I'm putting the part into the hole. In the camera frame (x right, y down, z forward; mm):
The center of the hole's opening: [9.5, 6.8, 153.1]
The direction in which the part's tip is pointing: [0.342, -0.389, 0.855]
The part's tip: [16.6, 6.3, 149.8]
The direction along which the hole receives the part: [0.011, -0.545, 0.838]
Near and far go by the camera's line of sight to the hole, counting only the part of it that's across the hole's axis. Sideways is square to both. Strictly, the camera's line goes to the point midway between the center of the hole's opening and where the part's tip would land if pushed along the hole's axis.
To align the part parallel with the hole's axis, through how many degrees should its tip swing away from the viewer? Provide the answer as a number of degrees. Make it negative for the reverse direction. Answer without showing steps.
-11
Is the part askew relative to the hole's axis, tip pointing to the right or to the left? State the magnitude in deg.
18° right
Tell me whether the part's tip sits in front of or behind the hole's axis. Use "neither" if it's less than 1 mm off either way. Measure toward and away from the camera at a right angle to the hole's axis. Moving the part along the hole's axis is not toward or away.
In front
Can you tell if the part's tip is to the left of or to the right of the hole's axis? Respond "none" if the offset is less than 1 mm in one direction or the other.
Right
